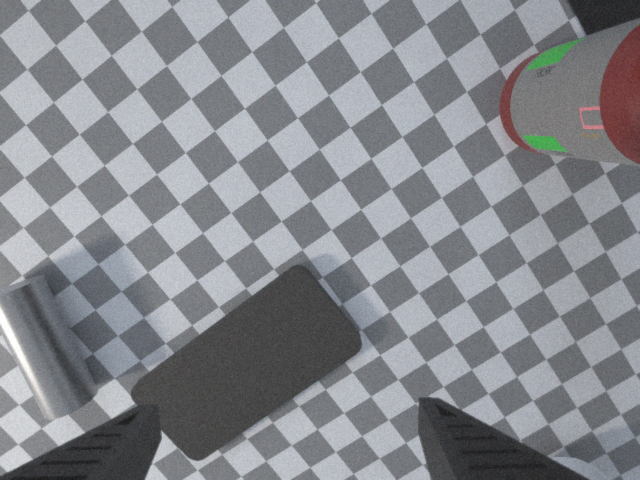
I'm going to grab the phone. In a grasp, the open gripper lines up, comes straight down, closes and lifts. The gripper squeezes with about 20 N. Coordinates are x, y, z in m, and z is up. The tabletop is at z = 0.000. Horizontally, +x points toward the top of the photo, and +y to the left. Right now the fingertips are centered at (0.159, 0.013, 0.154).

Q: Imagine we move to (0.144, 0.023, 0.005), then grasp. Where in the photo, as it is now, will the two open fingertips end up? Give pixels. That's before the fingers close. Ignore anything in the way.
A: (228, 285) and (346, 282)

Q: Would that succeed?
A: No.

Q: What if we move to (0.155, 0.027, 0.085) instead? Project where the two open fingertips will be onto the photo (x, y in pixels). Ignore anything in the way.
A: (181, 325) and (348, 321)

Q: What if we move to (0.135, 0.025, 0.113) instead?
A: (169, 407) and (357, 402)
